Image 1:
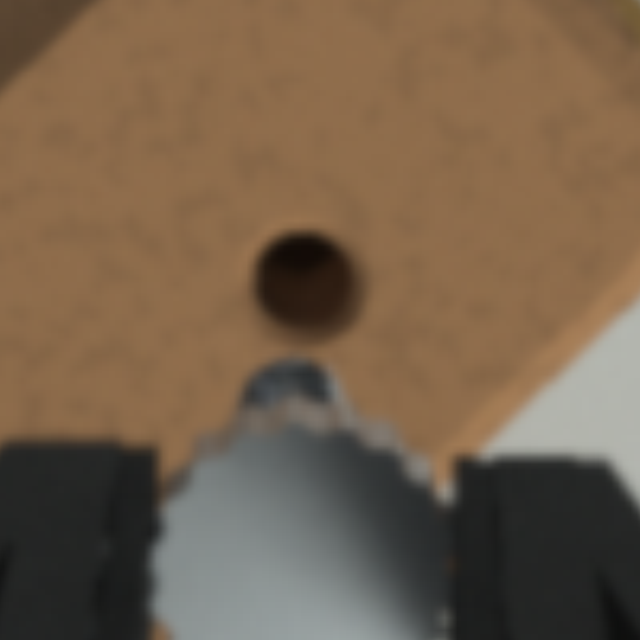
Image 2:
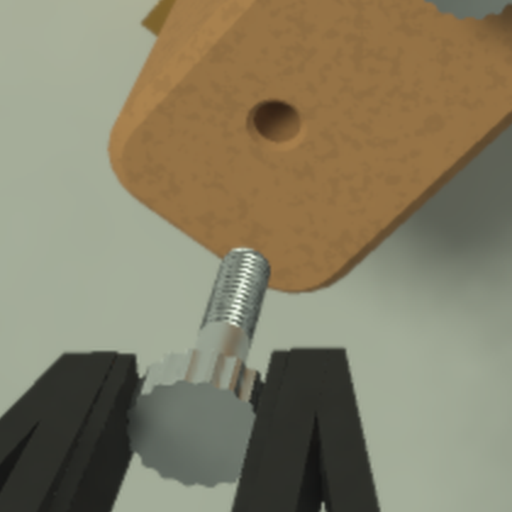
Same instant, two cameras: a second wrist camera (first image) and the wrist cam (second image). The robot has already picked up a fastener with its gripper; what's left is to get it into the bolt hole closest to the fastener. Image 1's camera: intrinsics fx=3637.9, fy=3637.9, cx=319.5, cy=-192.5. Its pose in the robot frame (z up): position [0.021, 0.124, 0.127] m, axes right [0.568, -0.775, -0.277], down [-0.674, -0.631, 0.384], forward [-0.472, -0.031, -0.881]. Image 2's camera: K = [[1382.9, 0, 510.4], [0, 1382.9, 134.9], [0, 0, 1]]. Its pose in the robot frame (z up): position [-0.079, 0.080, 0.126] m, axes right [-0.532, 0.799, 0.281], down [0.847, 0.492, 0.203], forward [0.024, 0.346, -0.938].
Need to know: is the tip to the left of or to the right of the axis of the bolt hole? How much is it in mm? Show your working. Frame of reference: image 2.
Tip at x=246, y=267, bolt hole at x=276, y=125
Gap along the axis ≈ 21.4 mm
Pushed straight in, it lands at x=285, y=130
Its miss has a component of 9.6 px right
Scale that way ≈ 11.02 px/mm
Offset = 9.6 / 11.02 = 0.9 mm
Answer: 0.9 mm right
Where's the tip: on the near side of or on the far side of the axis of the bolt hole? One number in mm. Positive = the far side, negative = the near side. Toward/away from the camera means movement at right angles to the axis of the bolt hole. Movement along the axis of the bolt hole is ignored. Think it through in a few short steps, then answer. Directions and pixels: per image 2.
Image 2: tip at x=246, y=267, bolt hole at x=276, y=125
Image 1: tip at x=291, y=408, bolt hole at x=303, y=283
Let g be the gap along the axis, d the offset away from image 2's camera, and s the offset to the right in image 2
s ≈ 0.9 mm
In image 2 it looks 11.3 mm out along the axis: 0.52 g + 0.85 d - 0.01 s = 11.3
In image 1 it looks 4.4 mm out along the axis: 0.23 g - 0.89 d - 0.4 s = 4.4
Solving: g = 21.4 mm, d = 0.2 mm
Answer: 0.2
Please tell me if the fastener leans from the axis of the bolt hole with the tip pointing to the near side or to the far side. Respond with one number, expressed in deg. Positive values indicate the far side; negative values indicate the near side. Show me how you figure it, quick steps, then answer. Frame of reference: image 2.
If it were straight, the fastener would be seen about 37° from end-on
It's seen about 37° from end-on
Its tail end leans 37 - 37 = 0°
Answer: 0
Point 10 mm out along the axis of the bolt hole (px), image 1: x=306, y=343
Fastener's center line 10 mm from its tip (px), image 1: x=297, y=488
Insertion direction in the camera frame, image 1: [-0.02, -0.11, 0.99]
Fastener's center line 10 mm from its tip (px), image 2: x=222, y=348
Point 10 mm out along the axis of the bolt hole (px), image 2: x=259, y=183
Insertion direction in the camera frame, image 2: [0.00, -0.51, 0.86]
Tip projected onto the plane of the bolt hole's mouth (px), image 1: x=285, y=270
